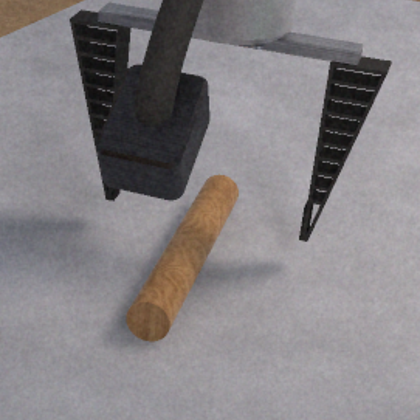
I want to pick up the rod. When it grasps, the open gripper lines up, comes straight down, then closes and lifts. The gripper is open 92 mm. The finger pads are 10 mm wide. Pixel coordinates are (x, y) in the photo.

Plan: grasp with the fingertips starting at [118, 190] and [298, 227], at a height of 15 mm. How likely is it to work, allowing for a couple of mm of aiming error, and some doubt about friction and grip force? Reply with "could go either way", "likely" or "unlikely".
could go either way
